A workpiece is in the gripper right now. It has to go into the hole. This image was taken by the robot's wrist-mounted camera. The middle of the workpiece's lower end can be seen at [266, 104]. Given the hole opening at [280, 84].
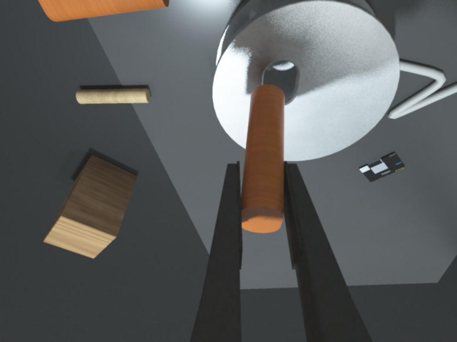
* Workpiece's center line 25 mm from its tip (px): [264, 139]
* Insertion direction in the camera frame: [0.05, -0.73, 0.68]
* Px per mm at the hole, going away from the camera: 1.5
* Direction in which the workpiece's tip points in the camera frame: [0.11, -0.84, 0.54]
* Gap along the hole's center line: 17.1 mm
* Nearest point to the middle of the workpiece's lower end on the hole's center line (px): [282, 101]
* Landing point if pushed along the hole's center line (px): [265, 87]
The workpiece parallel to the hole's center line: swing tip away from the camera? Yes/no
Yes
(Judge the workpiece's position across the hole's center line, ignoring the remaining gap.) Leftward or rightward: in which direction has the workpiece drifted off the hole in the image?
Leftward
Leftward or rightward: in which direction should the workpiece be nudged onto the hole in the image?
Rightward
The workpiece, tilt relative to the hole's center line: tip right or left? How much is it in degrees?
5° right
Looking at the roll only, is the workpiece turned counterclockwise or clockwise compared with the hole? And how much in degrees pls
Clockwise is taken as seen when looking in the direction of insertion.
1° clockwise
